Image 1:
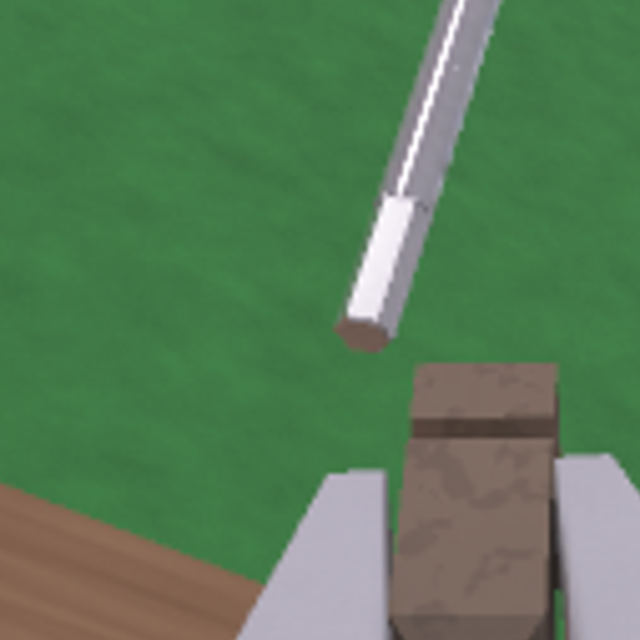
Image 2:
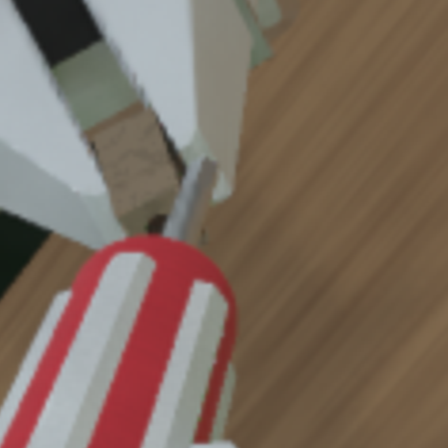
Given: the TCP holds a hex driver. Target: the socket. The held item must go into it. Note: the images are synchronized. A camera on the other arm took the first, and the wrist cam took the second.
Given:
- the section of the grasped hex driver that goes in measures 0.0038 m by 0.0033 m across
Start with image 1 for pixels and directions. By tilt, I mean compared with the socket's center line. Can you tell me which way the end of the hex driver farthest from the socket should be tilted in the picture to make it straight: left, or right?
Left
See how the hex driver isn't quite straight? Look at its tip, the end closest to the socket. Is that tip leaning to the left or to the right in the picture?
Left
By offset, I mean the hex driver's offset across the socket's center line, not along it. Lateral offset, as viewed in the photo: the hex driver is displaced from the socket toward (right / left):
Left
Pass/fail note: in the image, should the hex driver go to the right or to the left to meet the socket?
To the right
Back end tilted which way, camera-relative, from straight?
Toward the camera.
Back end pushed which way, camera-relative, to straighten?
Away from the camera.
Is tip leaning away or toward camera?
away
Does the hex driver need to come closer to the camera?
No.
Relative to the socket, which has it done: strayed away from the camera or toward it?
toward
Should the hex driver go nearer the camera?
No
